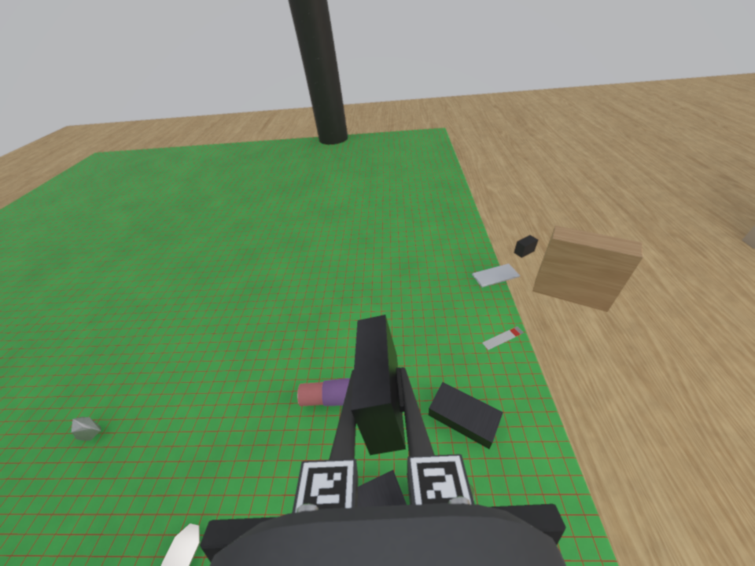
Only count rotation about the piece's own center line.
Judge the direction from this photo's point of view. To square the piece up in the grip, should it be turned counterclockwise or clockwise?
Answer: clockwise
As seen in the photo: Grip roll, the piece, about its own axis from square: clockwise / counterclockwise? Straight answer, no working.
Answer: counterclockwise
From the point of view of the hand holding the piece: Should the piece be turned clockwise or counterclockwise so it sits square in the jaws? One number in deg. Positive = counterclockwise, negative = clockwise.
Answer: -12
